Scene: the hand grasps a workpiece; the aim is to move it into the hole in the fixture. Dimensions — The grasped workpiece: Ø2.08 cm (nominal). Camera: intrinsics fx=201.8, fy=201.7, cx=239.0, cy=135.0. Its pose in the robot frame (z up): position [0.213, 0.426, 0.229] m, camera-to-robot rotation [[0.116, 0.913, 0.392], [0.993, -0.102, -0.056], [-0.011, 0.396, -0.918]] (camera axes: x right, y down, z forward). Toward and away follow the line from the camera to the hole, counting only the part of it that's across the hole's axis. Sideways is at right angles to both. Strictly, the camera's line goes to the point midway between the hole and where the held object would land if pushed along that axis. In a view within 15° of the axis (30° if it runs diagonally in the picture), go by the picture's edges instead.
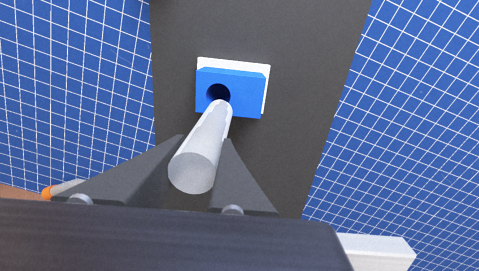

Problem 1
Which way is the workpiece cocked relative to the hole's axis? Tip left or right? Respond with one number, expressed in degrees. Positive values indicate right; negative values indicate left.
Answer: +2
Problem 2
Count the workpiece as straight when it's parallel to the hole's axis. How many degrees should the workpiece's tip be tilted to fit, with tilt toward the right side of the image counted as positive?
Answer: -2°
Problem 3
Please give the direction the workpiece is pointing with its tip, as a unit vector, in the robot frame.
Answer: [0.01, 0.03, -1.00]
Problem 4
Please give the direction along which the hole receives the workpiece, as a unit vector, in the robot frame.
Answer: [0.00, 0.00, -1.00]
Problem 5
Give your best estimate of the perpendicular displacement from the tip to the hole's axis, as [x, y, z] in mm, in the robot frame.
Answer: [-11.1, -1.1, 0.0]
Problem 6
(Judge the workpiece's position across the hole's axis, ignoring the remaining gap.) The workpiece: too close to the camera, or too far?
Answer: Too far
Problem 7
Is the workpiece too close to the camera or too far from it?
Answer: Too far
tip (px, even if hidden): (220, 111)
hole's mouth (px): (218, 95)
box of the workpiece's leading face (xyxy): [209, 100, 231, 122]
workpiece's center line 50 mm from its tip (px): (209, 134)
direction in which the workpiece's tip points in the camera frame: [0.04, -0.39, 0.92]
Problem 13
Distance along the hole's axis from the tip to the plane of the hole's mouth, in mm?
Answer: Can't tell exactly when looking along the axis: probably 3 to 22 mm. A look from the side would help.
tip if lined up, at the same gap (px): (216, 98)
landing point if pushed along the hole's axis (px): (221, 108)
